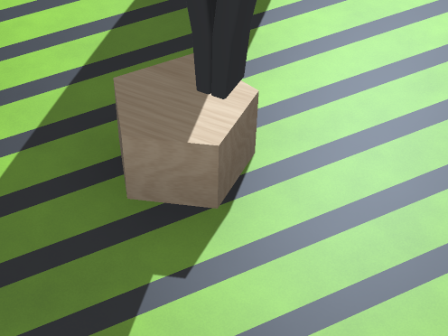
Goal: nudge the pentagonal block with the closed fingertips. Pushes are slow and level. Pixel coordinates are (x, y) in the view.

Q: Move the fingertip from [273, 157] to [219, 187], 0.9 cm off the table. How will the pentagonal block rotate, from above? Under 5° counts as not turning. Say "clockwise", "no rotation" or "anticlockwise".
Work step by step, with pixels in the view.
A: In the view, it goes mostly left.
The center of mass is at [181, 131]. Projected to the push's height, it's at [182, 148].
The push's line passes below the center of mass.
Pushing left, below the center of mass, turns it clockwise.
Answer: clockwise
